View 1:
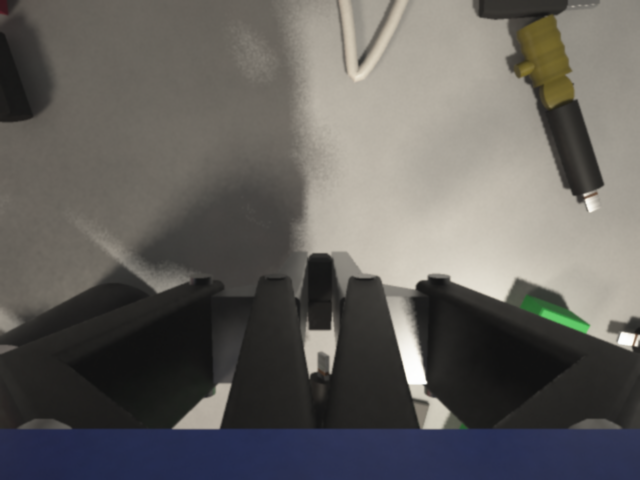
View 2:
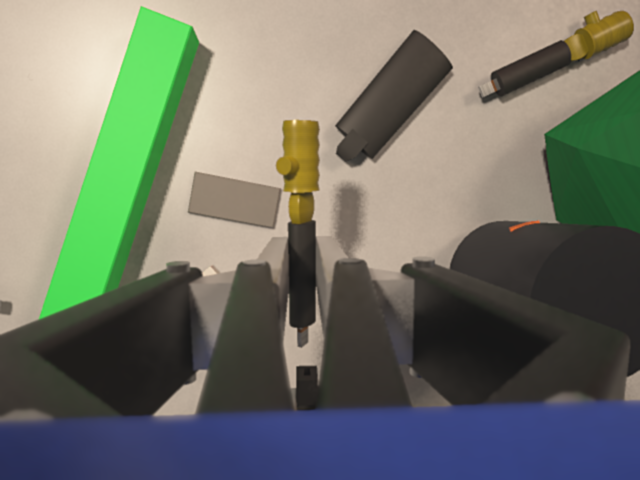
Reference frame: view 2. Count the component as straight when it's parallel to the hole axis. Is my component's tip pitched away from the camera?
Yes.
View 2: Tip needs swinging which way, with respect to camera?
Toward the camera.
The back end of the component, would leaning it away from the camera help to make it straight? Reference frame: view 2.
Yes
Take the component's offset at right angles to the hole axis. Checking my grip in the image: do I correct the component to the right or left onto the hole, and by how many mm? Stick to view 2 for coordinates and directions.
Right, 1.2 mm
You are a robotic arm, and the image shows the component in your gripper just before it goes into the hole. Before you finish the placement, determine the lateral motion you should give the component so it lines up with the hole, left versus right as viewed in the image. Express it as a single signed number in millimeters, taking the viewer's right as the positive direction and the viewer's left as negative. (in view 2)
+1.2 mm
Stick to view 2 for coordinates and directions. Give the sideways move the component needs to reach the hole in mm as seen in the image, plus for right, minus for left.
+1.2 mm
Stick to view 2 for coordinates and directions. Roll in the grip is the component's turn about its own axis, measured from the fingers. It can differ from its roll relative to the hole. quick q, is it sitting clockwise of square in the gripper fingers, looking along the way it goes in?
yes
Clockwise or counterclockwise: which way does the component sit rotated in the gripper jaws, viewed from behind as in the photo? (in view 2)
Clockwise
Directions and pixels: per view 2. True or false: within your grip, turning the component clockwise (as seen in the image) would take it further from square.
True
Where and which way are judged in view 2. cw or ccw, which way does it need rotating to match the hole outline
ccw
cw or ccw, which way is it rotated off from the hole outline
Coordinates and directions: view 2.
cw
